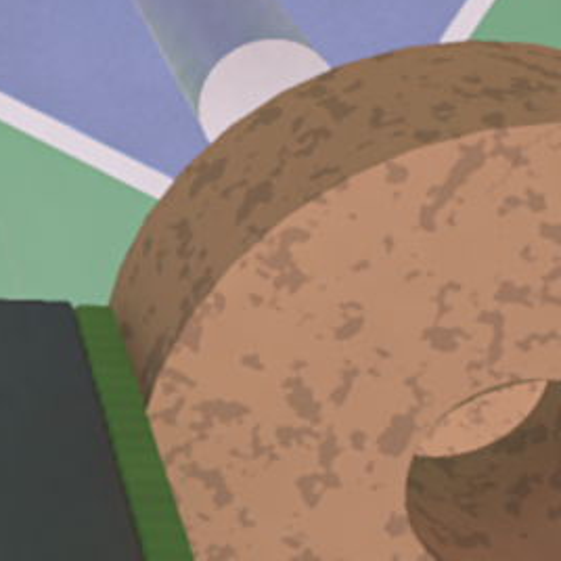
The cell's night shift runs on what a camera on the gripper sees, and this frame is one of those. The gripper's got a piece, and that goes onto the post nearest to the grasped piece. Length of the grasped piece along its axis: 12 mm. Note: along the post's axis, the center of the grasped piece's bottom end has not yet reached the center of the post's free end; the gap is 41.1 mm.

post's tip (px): (269, 104)
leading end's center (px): (444, 363)
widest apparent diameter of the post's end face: 142 px
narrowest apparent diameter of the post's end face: 127 px
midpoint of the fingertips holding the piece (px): (462, 392)
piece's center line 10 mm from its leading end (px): (508, 459)
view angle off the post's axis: 29°
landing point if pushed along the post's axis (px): (272, 104)
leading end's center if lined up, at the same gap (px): (439, 362)
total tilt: 0°
